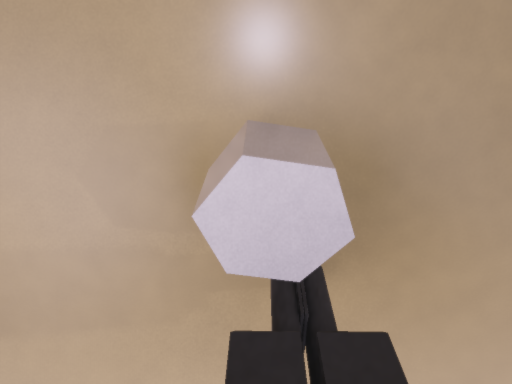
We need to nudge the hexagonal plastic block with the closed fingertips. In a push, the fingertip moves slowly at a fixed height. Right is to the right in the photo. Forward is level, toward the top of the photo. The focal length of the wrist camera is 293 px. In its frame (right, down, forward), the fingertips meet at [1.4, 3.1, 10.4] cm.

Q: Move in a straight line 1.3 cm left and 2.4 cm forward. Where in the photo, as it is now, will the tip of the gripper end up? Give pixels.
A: [258, 224]

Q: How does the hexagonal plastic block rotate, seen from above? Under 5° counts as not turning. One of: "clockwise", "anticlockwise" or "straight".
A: clockwise
